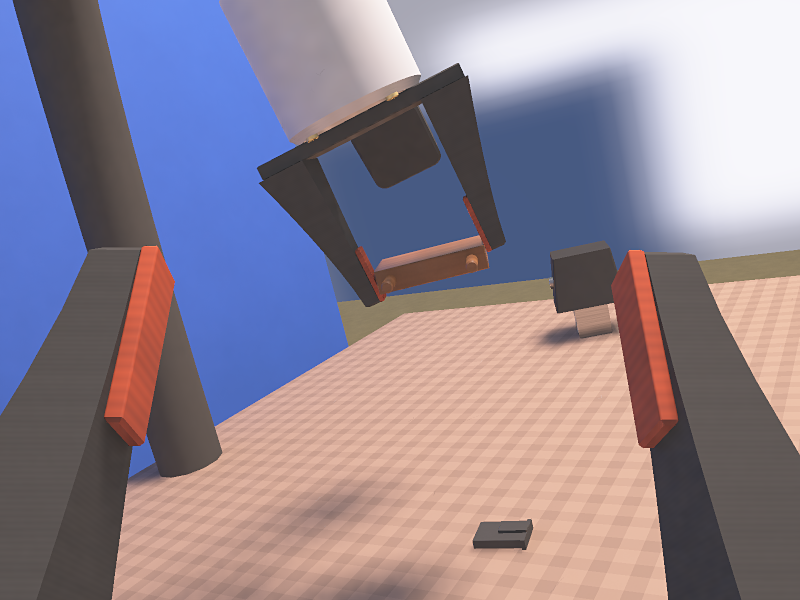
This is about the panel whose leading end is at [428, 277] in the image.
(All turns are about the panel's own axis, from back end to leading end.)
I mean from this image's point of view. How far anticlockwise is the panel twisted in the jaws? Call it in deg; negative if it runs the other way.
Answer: -11
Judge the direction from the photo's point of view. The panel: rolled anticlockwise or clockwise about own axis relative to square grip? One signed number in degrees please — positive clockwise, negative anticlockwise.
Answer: 11
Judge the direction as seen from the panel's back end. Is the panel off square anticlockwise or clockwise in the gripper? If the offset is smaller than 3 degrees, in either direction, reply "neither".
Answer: anticlockwise
